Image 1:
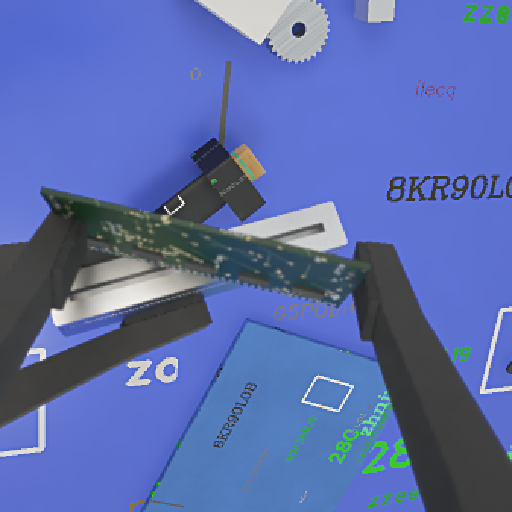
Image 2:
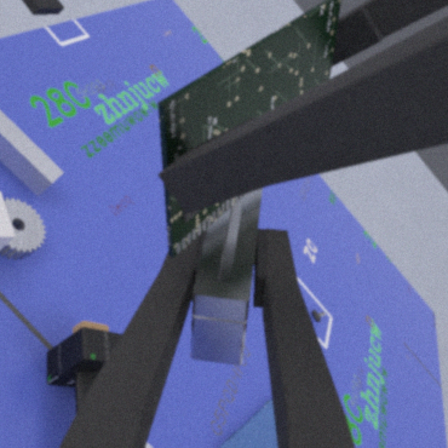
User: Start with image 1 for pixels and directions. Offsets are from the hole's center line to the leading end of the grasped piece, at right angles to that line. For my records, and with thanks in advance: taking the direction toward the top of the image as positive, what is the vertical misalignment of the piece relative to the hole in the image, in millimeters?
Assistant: -4.7 mm

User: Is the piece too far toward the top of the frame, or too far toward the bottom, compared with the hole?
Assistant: Too far toward the bottom

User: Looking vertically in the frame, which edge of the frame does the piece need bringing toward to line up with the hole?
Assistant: The top edge

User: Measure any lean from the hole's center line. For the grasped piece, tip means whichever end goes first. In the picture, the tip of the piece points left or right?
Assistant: right

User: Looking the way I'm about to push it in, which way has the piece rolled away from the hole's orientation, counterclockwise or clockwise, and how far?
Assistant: Clockwise, 31°.

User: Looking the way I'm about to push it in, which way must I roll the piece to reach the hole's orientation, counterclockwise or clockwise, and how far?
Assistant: Counterclockwise, 31°.

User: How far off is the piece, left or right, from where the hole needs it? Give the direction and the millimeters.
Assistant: 1.1 mm right

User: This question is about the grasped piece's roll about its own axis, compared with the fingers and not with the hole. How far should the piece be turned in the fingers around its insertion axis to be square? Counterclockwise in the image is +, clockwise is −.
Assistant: 8°

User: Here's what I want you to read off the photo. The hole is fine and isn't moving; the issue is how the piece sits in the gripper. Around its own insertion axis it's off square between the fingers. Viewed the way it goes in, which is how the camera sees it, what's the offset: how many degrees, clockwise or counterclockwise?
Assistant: 8 degrees clockwise
